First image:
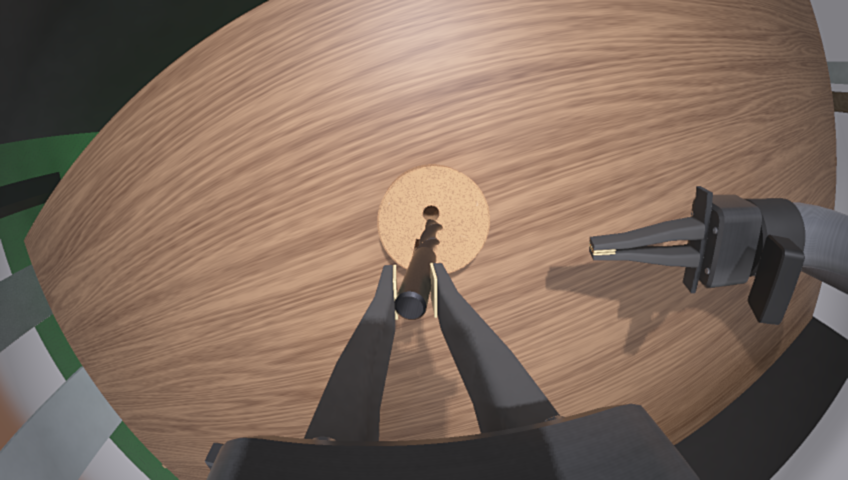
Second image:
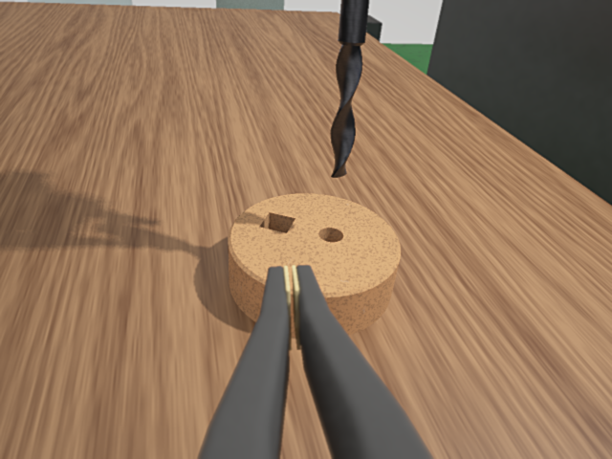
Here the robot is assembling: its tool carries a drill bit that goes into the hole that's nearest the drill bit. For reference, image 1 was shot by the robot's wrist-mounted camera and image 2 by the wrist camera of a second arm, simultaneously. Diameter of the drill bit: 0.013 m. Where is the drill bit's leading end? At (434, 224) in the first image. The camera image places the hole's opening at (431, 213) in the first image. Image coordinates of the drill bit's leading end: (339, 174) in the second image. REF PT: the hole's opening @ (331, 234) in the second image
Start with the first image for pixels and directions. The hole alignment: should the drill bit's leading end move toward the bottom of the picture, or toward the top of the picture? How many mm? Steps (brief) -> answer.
Leading end at (434, 224), hole at (431, 213)
Gap along the axis ≈ 39.3 mm
Pushed straight in, it lands at (431, 213)
Its miss has a component of 0.2 px toward the top of the picture
Scale that way ≈ 1.15 px/mm
Offset = 0.2 / 1.15 = 0.2 mm
Answer: down, 0.2 mm

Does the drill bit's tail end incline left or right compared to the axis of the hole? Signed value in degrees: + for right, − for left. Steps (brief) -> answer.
Leading end at (434, 224)
50 mm back along its center line: (427, 248)
If it were straight, that would be at (440, 246)
The difference has a component of 13.2 px left
At about 1.72 px/mm, that's 13.2 / 1.72 = 7.7 mm
Its tail end leans asin(7.7 / 50) = 9° that way, so its leading end points right
Answer: -9

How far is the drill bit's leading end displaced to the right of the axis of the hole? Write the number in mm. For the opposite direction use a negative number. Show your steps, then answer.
Leading end at (434, 224), hole at (431, 213)
Gap along the axis ≈ 39.3 mm
Pushed straight in, it lands at (431, 213)
Its miss has a component of 0.0 px right
Scale that way ≈ 1.17 px/mm
Offset = 0.0 / 1.17 = 0.0 mm
Answer: 0.0

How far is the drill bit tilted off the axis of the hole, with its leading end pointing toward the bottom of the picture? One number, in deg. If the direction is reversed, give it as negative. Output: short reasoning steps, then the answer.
Leading end at (434, 224)
50 mm back along its center line: (427, 248)
If it were straight, that would be at (440, 246)
The difference has a component of 2.2 px toward the bottom of the picture
At about 1.64 px/mm, that's 2.2 / 1.64 = 1.3 mm
Its tail end leans asin(1.3 / 50) = 1° that way, so its leading end points toward the top of the picture
Answer: -1

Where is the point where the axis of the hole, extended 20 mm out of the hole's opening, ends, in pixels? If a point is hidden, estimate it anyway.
(432, 218)

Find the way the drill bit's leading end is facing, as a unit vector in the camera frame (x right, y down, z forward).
[0.11, -0.32, 0.94]

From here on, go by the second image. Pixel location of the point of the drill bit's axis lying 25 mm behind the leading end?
(343, 127)

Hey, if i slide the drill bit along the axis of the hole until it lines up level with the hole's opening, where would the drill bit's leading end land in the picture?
(331, 234)

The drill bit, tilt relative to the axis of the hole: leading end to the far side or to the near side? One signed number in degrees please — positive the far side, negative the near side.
-9

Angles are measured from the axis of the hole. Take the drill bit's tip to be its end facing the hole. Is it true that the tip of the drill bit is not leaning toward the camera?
No
